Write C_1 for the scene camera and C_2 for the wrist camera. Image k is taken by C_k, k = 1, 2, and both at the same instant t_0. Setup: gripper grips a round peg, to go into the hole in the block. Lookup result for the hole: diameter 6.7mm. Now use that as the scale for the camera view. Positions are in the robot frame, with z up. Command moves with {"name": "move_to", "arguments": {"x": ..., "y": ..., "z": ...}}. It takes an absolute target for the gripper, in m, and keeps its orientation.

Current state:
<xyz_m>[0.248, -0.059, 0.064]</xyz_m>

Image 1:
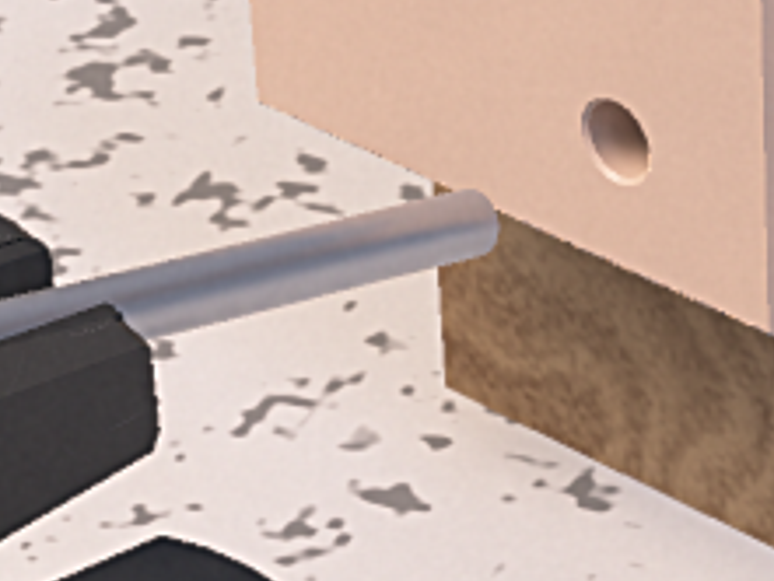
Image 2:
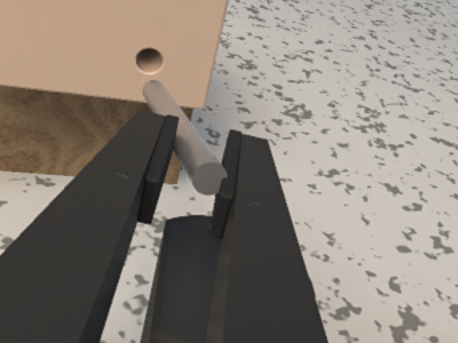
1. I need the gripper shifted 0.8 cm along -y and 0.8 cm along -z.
{"name": "move_to", "arguments": {"x": 0.248, "y": -0.067, "z": 0.056}}
